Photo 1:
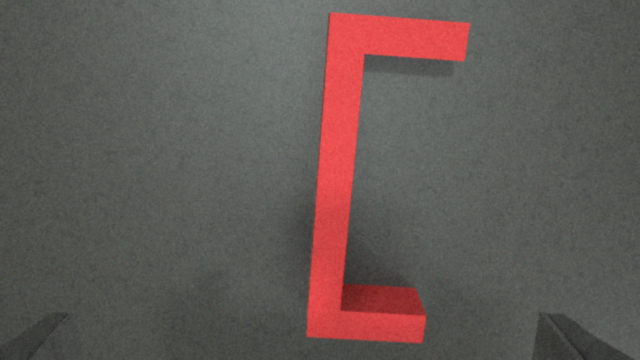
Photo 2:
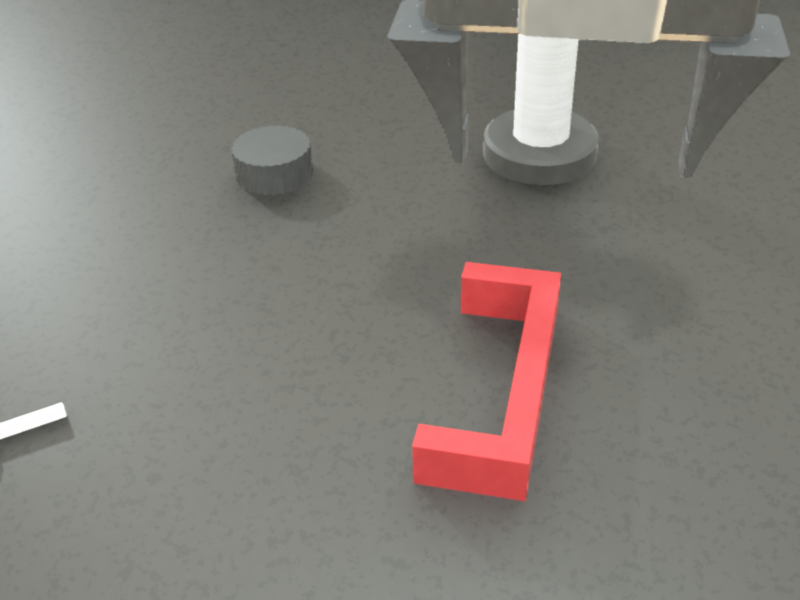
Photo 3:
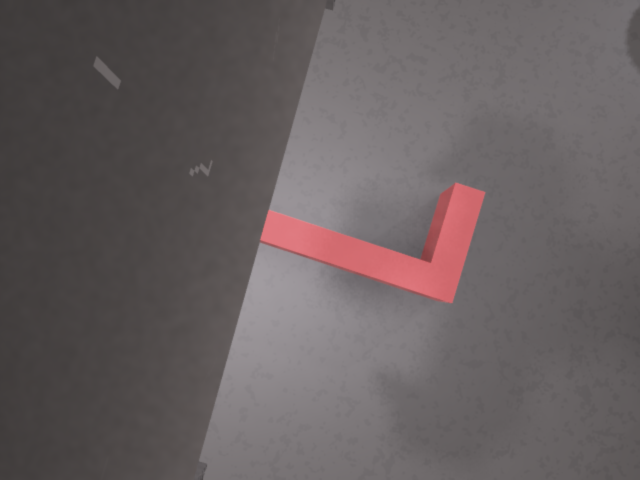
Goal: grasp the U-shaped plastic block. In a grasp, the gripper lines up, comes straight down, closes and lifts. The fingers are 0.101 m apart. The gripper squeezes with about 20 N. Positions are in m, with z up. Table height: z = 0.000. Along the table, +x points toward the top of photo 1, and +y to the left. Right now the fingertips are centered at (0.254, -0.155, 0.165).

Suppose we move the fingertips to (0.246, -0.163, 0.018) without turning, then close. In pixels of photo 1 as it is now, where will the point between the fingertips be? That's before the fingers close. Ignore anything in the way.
(327, 181)

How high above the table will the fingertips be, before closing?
0.018 m

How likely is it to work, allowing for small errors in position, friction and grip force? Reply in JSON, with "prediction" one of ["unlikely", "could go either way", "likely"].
{"prediction": "likely"}

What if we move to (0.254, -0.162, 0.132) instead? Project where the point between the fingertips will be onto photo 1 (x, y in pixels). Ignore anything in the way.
(334, 272)

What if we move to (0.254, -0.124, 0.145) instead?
(190, 296)

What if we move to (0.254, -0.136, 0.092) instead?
(258, 221)

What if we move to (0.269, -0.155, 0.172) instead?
(308, 293)

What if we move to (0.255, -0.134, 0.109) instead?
(245, 235)
